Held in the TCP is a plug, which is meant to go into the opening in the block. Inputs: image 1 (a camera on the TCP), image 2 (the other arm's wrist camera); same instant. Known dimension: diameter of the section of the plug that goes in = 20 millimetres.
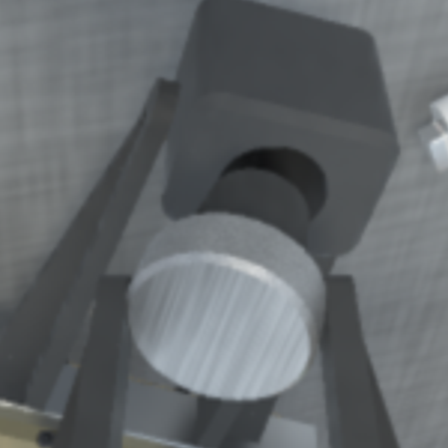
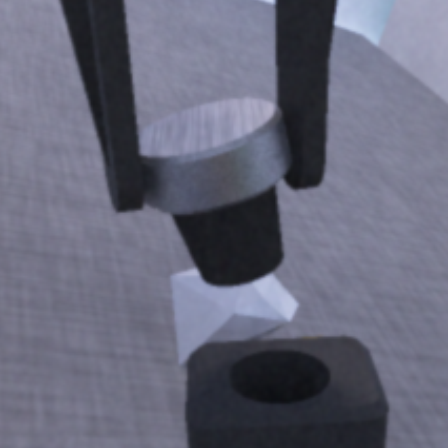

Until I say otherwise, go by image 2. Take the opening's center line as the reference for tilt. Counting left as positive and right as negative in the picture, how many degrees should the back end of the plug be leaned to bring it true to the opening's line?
-12°

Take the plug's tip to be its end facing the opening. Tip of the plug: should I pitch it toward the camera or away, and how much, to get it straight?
Toward, 4°

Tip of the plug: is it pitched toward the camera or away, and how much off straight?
Away, 4°

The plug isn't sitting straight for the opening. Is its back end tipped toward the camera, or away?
Toward

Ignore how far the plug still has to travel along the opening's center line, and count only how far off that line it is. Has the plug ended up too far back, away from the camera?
Yes

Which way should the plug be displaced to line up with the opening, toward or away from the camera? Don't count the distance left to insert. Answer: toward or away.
toward

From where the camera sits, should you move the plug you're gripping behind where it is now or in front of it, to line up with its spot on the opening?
In front

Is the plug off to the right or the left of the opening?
It's off to the left.

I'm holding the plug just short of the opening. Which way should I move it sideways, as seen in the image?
Right.

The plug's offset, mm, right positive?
-6.8 mm
